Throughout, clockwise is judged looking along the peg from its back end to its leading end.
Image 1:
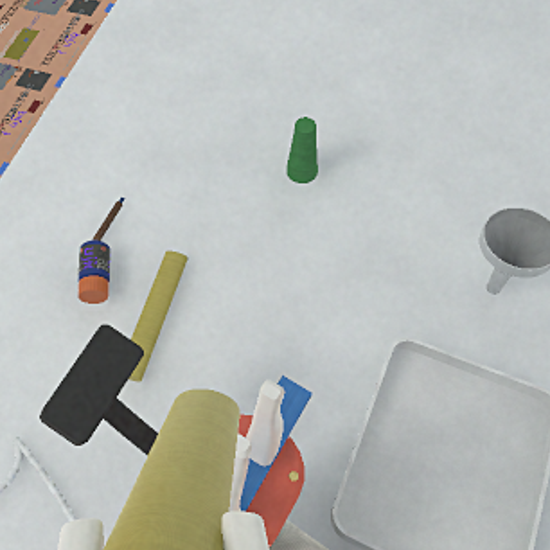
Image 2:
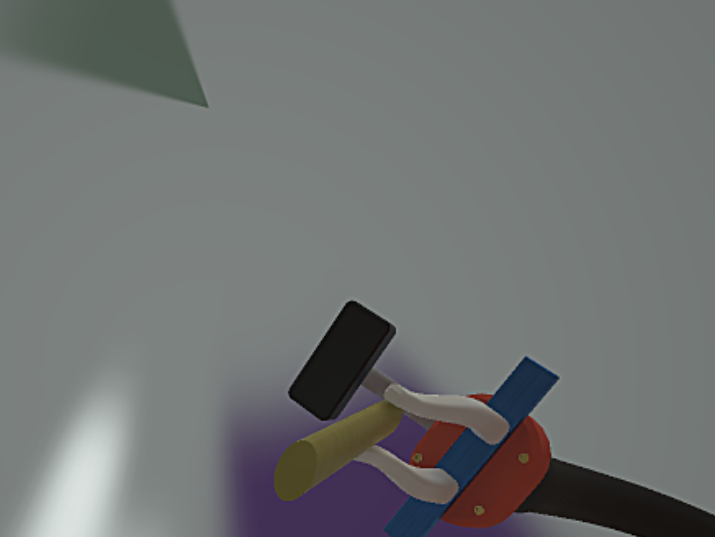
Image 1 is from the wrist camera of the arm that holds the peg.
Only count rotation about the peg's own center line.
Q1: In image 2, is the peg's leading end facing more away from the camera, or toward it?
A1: toward

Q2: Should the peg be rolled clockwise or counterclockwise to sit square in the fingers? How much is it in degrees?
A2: counterclockwise, 9°
